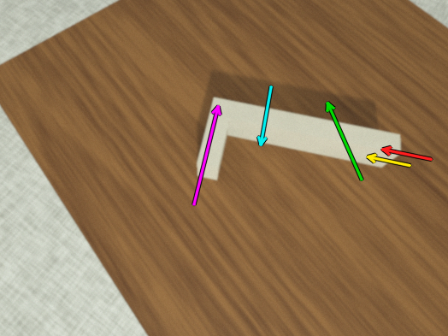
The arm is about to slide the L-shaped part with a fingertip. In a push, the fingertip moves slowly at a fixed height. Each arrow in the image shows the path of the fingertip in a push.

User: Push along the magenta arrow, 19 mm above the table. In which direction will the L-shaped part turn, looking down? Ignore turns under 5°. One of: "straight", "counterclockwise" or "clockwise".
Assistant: clockwise
